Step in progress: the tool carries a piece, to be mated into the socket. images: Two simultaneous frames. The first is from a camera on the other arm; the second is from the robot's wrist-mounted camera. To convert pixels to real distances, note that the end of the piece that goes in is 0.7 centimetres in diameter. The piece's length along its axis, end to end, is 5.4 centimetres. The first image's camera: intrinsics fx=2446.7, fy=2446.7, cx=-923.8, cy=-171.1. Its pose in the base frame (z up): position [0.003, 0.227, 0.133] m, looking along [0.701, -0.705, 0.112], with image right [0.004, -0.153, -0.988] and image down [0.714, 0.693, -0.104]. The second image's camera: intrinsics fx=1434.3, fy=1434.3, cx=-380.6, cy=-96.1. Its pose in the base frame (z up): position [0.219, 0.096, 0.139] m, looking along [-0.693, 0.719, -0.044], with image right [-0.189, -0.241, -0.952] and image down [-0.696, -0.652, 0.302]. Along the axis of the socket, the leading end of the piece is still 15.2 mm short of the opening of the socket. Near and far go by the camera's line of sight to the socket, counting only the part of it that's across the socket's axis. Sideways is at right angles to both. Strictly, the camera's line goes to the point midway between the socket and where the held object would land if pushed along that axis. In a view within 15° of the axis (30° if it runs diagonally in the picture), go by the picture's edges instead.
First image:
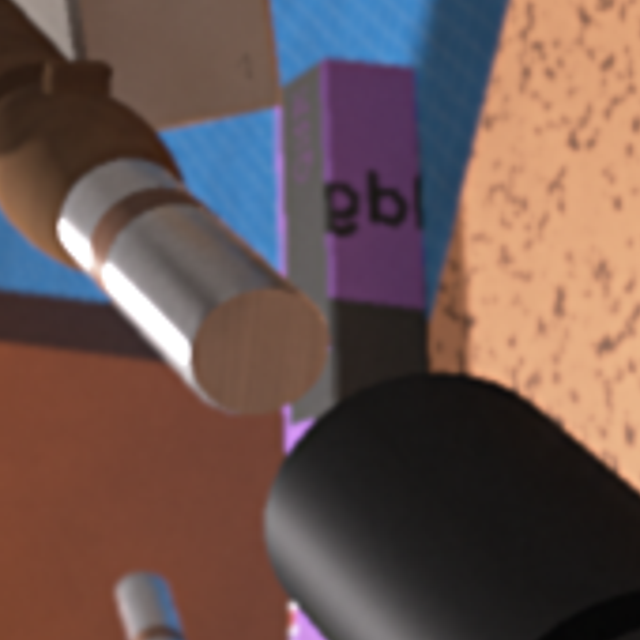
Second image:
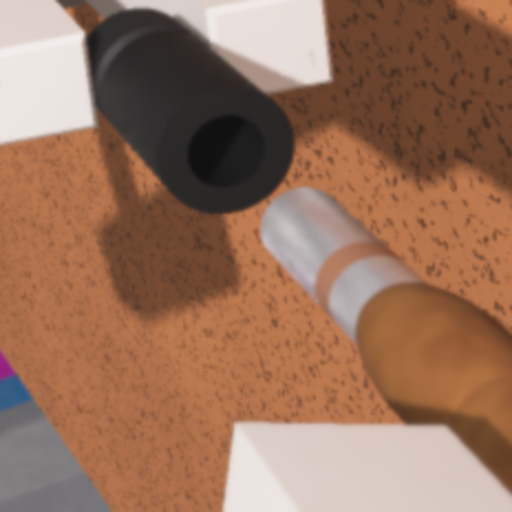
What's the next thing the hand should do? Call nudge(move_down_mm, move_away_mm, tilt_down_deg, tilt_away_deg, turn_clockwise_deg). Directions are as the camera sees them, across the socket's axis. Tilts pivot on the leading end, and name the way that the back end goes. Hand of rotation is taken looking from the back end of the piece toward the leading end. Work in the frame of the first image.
nudge(0.0, 0.0, 0, 0, 0)
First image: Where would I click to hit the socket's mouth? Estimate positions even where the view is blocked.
(420, 512)
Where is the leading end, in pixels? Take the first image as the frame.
(259, 352)
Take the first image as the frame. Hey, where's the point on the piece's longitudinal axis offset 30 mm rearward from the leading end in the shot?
(35, 130)
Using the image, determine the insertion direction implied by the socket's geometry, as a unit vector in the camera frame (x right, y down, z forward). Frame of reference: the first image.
[-0.02, 0.24, -0.97]
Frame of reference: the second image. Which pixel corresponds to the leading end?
(300, 223)
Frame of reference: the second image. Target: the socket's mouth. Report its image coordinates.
(226, 151)
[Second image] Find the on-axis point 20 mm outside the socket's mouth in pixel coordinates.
(327, 250)
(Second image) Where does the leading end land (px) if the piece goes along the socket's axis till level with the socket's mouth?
(226, 151)
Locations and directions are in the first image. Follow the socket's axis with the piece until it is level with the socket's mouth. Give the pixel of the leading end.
(420, 512)
